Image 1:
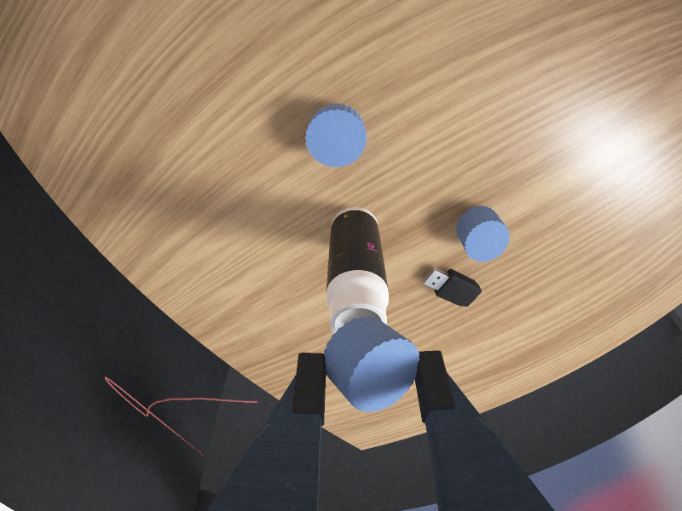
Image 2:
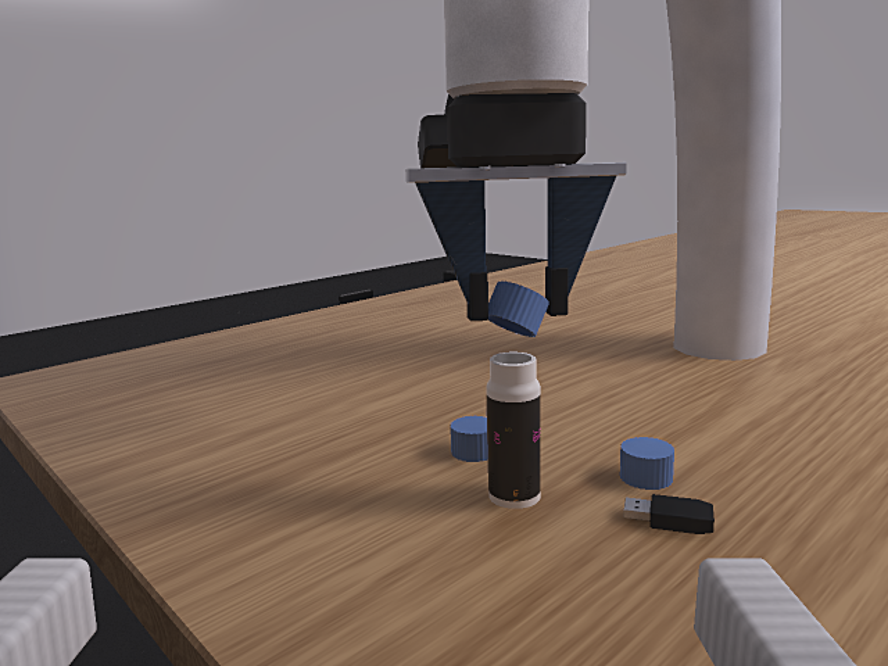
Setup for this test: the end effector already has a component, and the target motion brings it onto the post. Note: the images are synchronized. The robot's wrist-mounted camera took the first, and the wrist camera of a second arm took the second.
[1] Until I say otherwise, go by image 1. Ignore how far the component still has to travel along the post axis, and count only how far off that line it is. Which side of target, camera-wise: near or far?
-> Near.

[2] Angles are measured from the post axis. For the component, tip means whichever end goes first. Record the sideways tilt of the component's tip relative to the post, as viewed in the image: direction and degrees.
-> Left, 30°

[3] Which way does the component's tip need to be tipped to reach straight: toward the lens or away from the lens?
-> Toward the lens, by 18°.

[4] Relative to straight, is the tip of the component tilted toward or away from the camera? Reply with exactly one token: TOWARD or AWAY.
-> AWAY

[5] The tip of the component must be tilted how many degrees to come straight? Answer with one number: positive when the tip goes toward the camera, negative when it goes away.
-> +18°
